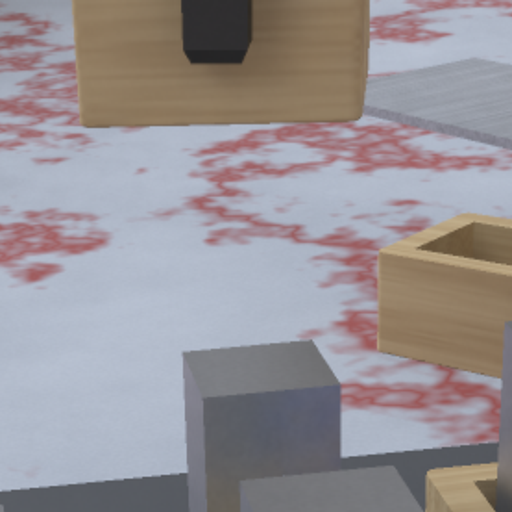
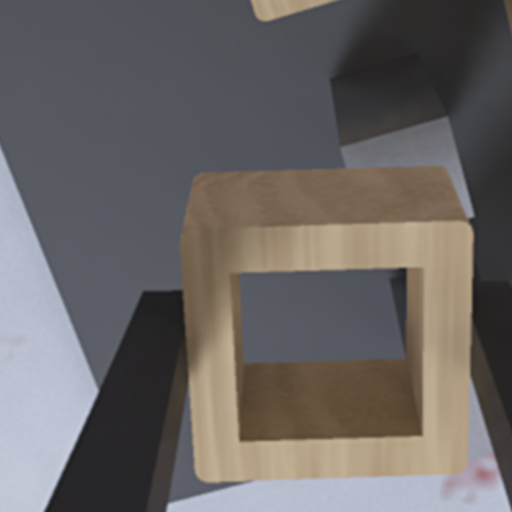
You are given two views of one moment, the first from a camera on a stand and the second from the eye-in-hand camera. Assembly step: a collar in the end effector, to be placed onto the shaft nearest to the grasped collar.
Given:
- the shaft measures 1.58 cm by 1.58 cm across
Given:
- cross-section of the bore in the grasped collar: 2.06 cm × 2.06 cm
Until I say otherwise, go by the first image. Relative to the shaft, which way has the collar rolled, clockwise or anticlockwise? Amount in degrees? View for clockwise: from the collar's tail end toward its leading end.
clockwise, 15°
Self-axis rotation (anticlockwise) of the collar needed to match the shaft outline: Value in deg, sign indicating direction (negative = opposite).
+15
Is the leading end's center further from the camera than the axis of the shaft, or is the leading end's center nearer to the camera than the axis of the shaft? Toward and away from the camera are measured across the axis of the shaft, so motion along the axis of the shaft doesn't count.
further
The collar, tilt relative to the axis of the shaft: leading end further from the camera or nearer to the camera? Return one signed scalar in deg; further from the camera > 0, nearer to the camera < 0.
0
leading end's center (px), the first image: (231, 94)
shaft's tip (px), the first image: (259, 367)
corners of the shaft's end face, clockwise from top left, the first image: (182, 351), (311, 339), (341, 384), (202, 397)
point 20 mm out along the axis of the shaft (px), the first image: (255, 195)
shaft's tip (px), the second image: (407, 182)
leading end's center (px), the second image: (323, 286)
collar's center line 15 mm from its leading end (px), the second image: (327, 339)
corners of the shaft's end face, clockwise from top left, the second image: (340, 147), (447, 116), (474, 216), (369, 245)
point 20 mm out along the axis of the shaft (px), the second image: (422, 232)
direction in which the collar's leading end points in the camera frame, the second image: [-0.01, -0.35, 0.94]
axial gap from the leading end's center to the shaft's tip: 28.1 mm
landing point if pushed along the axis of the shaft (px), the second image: (317, 209)
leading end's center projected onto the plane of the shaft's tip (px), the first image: (237, 330)
